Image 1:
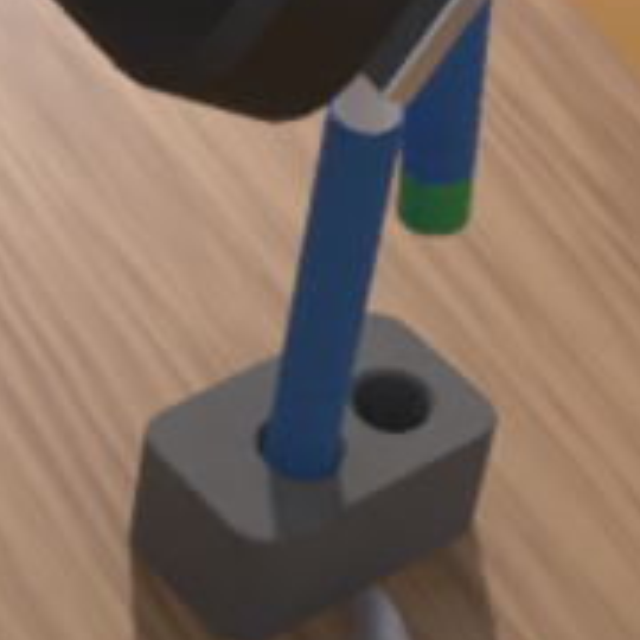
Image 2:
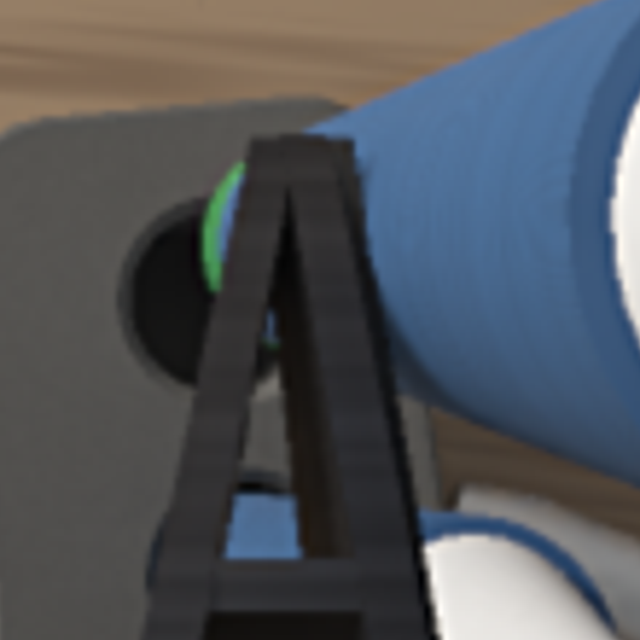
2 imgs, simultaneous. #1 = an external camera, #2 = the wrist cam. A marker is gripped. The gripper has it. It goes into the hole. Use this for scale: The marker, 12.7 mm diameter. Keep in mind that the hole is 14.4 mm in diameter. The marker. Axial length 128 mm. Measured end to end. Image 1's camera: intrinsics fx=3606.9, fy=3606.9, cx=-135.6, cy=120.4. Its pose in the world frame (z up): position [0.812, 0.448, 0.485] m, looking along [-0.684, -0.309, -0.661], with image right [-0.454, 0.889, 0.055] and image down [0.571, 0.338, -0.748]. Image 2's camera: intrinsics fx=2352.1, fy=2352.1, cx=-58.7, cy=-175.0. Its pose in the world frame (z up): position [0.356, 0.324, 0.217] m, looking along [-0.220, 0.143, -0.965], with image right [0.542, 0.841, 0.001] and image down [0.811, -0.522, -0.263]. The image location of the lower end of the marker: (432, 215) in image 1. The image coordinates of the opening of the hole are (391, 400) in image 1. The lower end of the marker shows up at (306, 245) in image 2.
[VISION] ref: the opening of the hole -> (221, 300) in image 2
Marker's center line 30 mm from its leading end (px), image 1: (444, 83)
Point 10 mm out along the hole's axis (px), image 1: (399, 361)
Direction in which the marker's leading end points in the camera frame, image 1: [0.04, 0.74, 0.67]
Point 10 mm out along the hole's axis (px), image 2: (236, 291)
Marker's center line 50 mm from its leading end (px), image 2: (448, 242)
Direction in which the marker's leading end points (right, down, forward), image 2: [0.04, 0.18, 0.98]
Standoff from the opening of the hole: 45.0 mm
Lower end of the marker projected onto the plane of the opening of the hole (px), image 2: (221, 297)
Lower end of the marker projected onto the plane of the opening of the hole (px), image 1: (392, 399)
